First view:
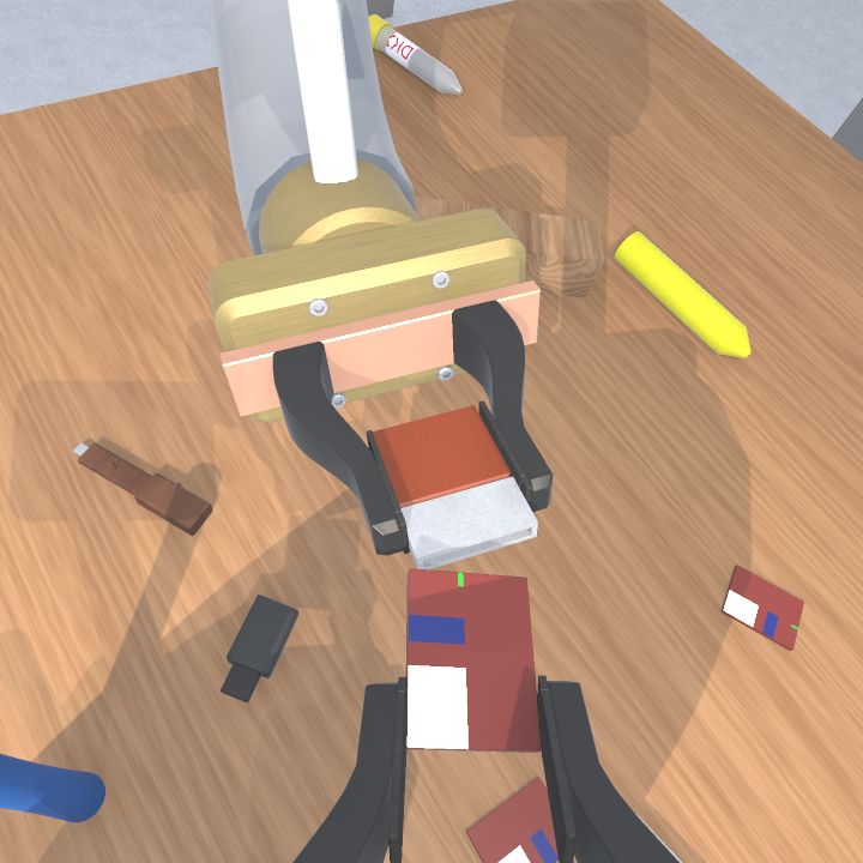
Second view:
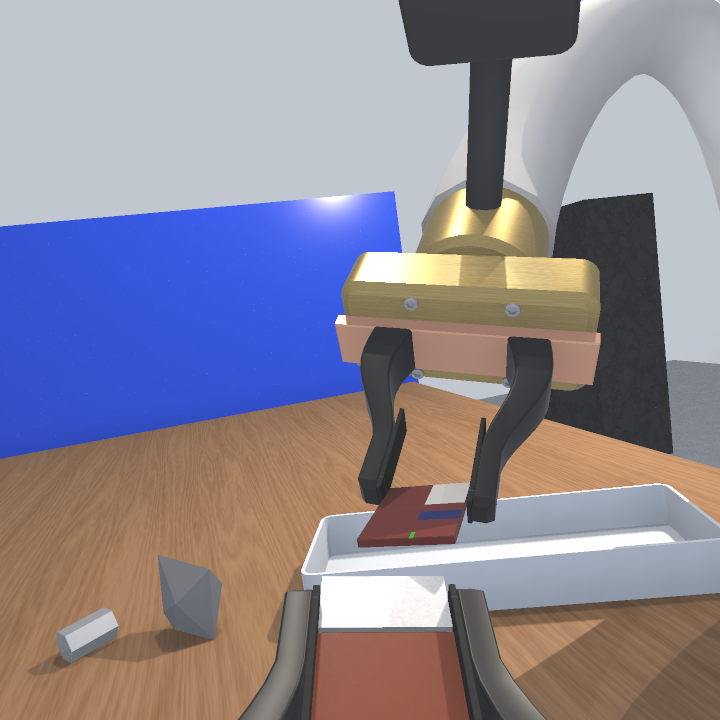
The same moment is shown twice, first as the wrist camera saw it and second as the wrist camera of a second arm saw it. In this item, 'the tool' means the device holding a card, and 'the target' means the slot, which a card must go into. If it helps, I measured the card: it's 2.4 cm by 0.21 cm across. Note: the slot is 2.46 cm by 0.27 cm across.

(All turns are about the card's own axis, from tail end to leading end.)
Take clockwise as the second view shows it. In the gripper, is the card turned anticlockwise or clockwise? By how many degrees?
Anticlockwise, 14°
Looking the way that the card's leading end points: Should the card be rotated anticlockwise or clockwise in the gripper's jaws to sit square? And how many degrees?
Anticlockwise, 14°
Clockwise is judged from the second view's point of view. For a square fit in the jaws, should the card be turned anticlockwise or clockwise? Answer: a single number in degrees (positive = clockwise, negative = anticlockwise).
14
